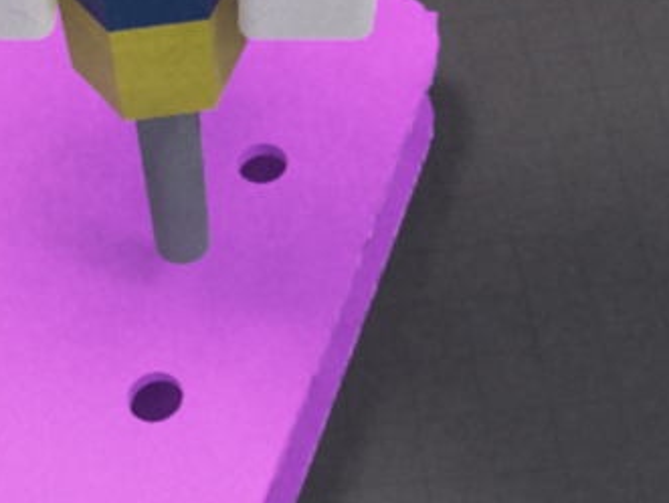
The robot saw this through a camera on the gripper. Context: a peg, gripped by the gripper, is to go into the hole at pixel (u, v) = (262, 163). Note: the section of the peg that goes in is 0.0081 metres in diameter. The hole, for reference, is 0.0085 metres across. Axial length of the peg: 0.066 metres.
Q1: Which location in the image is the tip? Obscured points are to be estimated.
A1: [182, 243]
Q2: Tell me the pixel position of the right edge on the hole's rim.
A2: [287, 158]
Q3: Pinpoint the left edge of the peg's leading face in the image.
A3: [159, 246]
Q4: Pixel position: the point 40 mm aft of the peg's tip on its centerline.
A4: [159, 53]
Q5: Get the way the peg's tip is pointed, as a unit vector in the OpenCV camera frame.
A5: [0.00, 0.47, 0.89]
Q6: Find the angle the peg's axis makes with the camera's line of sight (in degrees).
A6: 33.1°
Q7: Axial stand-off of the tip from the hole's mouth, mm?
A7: 11.8 mm
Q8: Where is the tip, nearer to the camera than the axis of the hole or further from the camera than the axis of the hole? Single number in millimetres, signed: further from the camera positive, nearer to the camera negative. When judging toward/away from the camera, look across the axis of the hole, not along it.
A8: -21.5
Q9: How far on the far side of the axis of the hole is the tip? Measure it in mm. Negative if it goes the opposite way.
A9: -21.5
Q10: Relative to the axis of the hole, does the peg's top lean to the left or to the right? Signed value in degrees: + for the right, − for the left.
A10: 4.4
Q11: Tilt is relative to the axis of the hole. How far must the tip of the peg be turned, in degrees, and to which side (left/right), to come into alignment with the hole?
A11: 4.4 degrees, right
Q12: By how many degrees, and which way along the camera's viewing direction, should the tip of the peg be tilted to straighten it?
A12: 2.6° toward the camera
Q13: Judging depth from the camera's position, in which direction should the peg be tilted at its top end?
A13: Away from the camera's position
